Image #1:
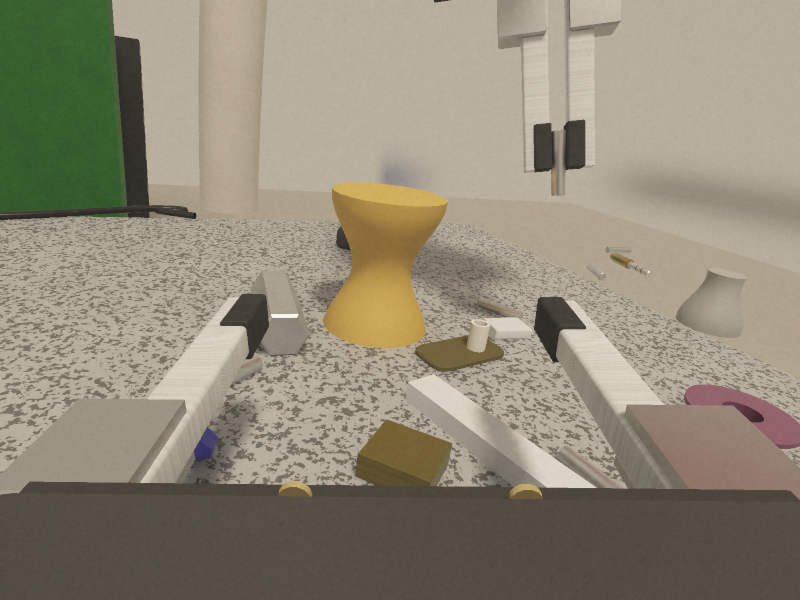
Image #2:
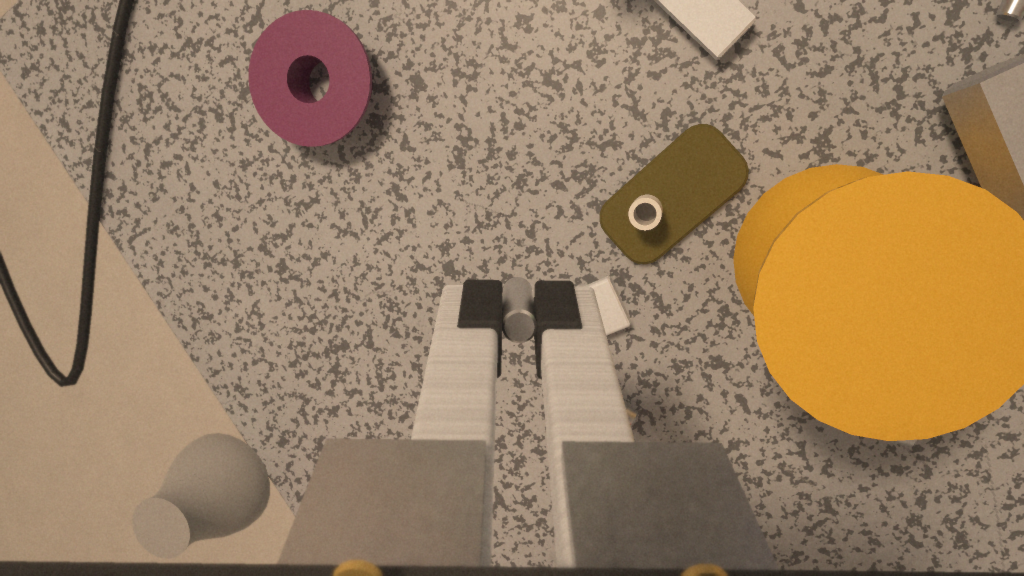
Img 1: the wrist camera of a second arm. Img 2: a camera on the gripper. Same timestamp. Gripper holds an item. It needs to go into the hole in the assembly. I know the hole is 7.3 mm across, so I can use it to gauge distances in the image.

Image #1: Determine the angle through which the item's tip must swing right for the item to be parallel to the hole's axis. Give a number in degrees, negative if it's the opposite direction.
-13
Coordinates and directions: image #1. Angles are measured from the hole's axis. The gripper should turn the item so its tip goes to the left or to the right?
So the tip goes to the left.
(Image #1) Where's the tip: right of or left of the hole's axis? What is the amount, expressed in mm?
right, 25 mm
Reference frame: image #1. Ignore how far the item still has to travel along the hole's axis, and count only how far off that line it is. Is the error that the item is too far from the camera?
Yes
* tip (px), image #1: [558, 195]
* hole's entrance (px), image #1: [480, 323]
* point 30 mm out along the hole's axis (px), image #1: [491, 271]
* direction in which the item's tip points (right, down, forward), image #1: [0.09, 0.95, 0.30]
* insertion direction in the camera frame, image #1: [-0.12, 0.92, 0.36]
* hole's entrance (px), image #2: [644, 214]
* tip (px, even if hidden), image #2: [517, 290]
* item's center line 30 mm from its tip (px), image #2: [519, 324]
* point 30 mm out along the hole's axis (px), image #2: [640, 223]
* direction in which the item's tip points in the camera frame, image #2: [0.01, -0.22, 0.97]
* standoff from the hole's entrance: 73 mm
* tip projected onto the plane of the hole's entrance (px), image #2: [562, 249]
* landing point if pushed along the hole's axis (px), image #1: [527, 323]
